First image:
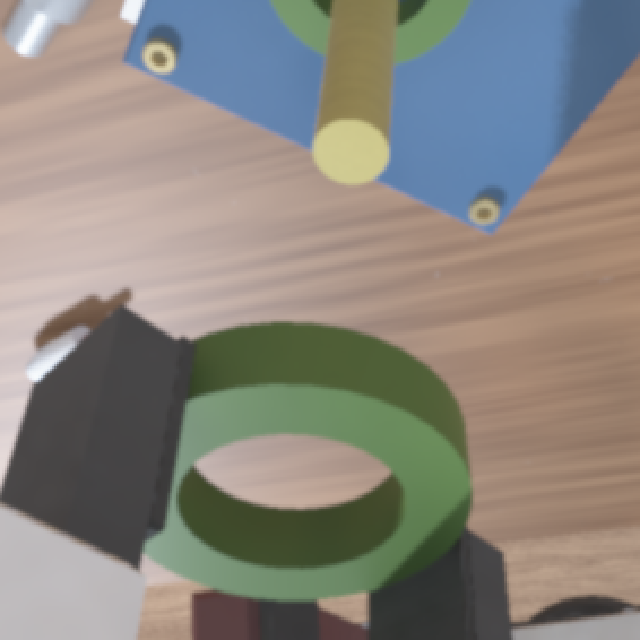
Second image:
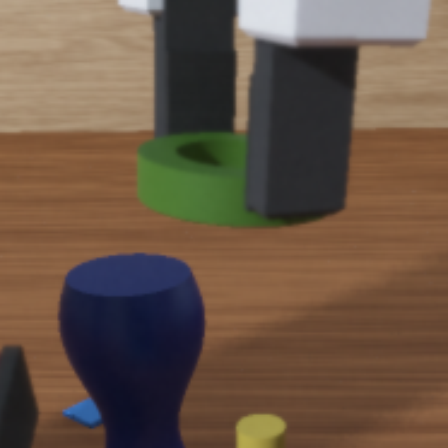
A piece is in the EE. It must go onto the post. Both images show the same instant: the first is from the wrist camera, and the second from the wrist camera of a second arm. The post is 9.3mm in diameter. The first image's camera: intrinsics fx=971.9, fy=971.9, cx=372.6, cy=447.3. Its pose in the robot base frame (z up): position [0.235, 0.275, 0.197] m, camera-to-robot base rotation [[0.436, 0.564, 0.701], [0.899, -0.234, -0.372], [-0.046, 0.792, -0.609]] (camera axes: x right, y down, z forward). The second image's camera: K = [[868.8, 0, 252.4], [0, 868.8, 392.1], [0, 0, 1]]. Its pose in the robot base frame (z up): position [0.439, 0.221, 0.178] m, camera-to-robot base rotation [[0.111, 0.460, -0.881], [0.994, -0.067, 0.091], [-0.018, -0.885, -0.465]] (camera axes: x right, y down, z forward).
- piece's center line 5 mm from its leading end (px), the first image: (292,486)
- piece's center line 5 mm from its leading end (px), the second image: (239,168)
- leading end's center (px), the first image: (294,444)
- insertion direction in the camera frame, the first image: [0.05, -0.79, 0.61]
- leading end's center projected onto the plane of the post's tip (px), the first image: (328,164)
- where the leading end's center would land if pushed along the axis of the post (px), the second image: (243,428)
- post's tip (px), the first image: (350,152)
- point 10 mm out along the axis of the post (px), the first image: (345,205)
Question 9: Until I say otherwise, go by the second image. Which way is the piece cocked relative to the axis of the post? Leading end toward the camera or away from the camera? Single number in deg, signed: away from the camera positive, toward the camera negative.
0
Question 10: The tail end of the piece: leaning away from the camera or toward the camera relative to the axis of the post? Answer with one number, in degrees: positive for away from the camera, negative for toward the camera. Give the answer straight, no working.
0
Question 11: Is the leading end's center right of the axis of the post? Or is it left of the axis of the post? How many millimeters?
left, 3.3 mm
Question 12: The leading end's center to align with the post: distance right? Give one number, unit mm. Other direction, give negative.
+3.3
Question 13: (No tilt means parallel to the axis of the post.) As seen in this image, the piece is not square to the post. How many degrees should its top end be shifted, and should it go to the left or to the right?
4 degrees, to the left
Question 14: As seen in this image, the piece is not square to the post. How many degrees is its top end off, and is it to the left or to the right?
4 degrees, to the right
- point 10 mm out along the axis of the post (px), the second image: (260,378)
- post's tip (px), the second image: (261,425)
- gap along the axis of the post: 43.9 mm
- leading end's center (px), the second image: (237,199)
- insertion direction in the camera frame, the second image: [0.02, 0.89, 0.47]
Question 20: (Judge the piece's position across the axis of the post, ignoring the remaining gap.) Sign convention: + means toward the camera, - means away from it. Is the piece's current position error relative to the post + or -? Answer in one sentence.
The error is +.
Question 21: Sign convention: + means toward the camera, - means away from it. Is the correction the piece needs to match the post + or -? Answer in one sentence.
The correction is -.
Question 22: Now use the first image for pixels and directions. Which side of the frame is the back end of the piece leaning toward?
Right
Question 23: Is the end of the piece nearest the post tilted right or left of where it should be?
left
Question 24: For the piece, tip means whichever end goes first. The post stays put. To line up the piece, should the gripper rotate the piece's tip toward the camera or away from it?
Rotate the tip 2° toward the camera.
